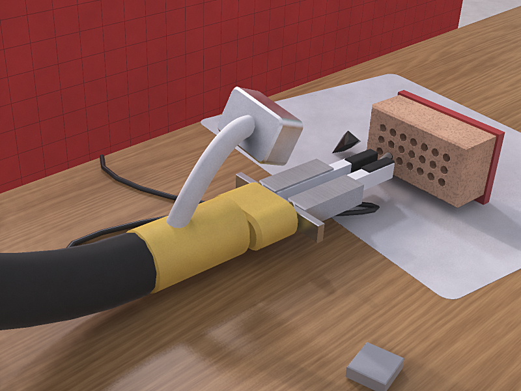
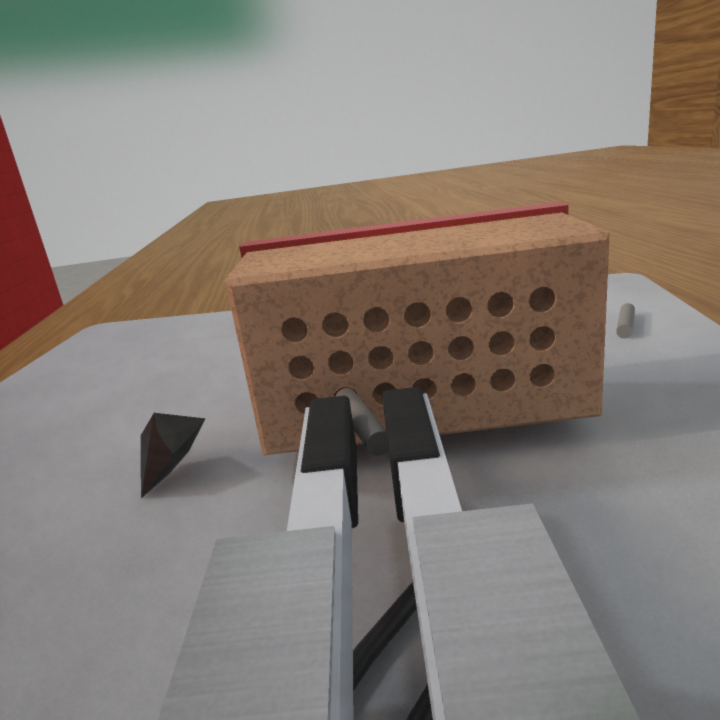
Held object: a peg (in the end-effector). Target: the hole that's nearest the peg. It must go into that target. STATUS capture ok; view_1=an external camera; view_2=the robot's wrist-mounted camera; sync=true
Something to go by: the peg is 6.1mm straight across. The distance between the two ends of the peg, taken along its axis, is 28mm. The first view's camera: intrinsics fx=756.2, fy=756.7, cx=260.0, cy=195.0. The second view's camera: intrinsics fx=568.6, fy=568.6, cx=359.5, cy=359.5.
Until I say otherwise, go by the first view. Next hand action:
Swing the peg's tail end 9° toward the top of the picture and 14° further from the camera, pivoting on its tip. Move the peg 1 mm toward the bottom of the picture. Then slide it straight in.
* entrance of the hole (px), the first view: [389, 156]
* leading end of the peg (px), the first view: [388, 155]
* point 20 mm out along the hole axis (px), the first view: [373, 162]
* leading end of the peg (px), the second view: [345, 398]
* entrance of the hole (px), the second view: [346, 399]
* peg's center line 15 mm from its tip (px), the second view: [362, 420]
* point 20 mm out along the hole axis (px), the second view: [345, 435]
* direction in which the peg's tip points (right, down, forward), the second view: [-0.29, -0.30, 0.91]
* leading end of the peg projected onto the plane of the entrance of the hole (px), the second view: [345, 396]
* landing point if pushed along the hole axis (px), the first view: [389, 155]
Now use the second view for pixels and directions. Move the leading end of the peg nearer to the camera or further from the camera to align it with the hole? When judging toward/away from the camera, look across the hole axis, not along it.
further
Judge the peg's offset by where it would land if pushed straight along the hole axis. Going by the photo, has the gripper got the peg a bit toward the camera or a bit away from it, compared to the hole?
A bit toward the camera, 1 mm.
